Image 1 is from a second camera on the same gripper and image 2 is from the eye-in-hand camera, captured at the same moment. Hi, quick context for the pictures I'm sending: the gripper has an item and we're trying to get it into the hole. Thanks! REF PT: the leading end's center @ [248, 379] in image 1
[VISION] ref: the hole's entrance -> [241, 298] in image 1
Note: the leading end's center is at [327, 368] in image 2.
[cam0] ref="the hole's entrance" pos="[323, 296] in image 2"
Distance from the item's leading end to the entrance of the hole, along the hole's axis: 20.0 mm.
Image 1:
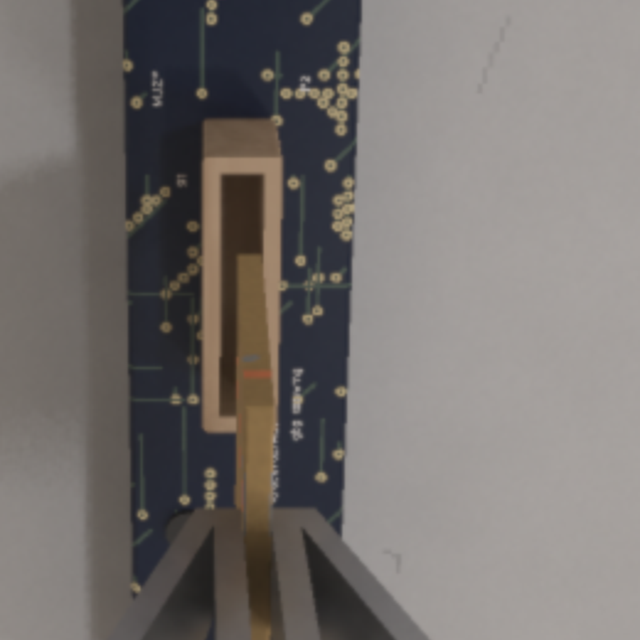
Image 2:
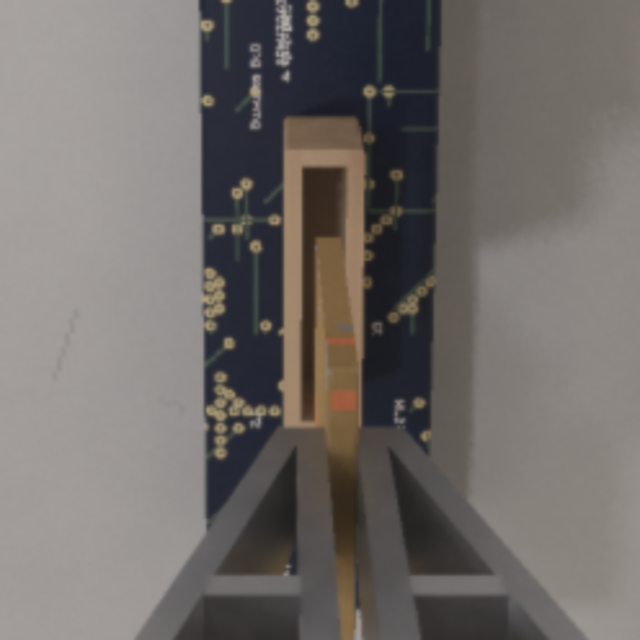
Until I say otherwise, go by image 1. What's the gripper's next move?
It's lined up and straight, so slide it straight in.
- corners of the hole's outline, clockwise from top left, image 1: [220, 173], [264, 173], [261, 417], [219, 417]
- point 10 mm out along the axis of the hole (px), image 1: [243, 336]
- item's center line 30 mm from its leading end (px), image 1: [256, 543]
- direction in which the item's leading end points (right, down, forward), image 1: [0.01, -0.38, 0.92]
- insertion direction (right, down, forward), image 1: [0.00, -0.39, 0.92]
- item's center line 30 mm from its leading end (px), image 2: [340, 517]
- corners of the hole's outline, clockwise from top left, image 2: [301, 166], [347, 166], [344, 421], [300, 421]
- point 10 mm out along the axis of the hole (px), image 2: [326, 330]
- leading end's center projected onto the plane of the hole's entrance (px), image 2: [321, 296]
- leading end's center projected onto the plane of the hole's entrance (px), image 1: [242, 298]
